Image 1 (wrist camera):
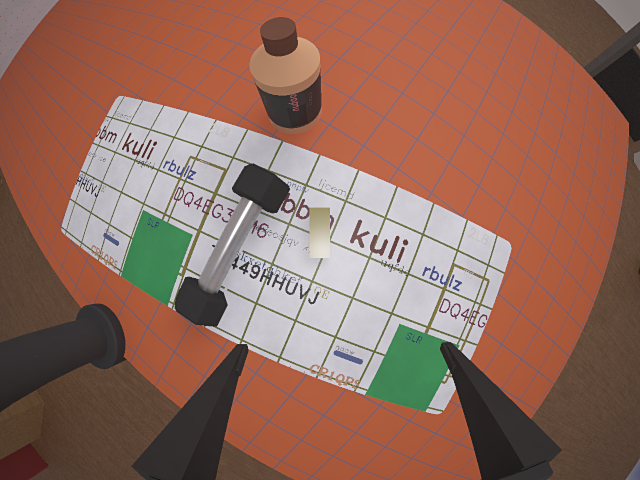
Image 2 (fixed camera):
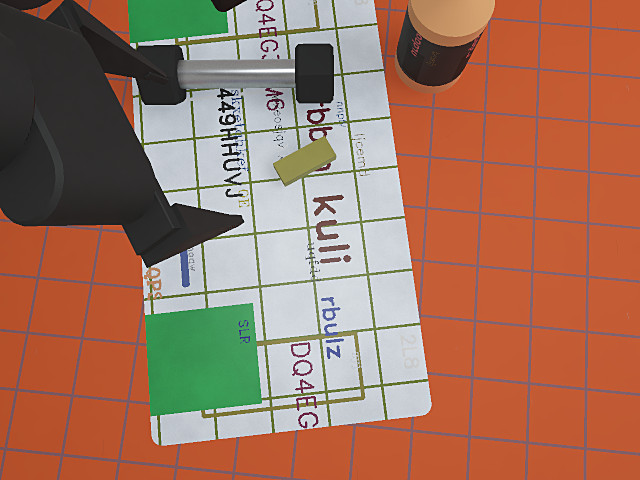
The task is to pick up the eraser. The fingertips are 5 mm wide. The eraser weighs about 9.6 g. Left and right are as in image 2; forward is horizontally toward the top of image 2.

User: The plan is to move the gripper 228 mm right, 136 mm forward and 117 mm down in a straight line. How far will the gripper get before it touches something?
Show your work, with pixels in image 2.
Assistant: Path of the gripper's tip: (202, 148) to (517, 38)
Height above the table: 171 mm to 54 mm
After 200 mm, a finger hits the bottle at (412, 13).
Answer: About 200 mm
